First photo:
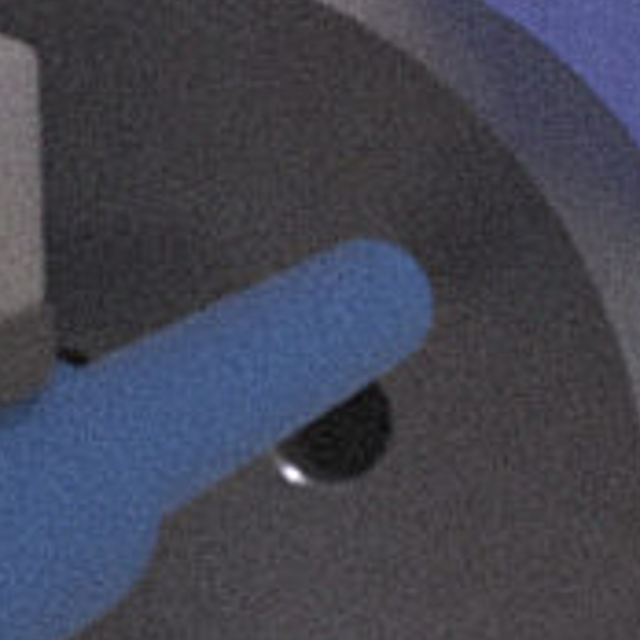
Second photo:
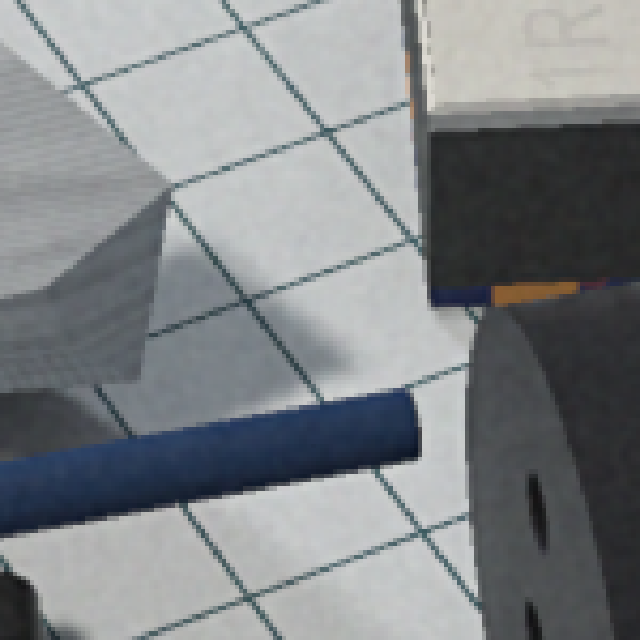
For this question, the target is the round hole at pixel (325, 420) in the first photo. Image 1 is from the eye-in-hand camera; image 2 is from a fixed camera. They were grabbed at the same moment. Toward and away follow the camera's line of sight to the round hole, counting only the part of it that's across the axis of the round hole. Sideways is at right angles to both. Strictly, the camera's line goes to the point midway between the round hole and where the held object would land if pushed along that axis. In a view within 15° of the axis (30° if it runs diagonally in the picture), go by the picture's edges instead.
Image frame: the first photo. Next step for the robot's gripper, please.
Shift the grasped round peg 3.3 mm down in the image and 7.0 mm farther from the camera. Then guide it straight in.
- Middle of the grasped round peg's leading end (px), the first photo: [372, 302]
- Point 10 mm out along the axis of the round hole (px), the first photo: [256, 465]
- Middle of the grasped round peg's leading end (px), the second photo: [414, 423]
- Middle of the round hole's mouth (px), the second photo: [537, 512]
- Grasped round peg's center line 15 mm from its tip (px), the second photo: [206, 462]
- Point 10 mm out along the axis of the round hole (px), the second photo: [398, 536]
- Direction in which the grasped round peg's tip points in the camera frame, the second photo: [0.98, -0.19, 0.06]
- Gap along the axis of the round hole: 7.3 mm
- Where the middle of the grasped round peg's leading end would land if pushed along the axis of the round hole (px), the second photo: [516, 405]
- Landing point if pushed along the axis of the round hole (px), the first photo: [417, 277]
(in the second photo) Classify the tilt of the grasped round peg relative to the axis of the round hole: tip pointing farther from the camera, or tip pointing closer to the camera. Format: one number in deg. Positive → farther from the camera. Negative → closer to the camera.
0
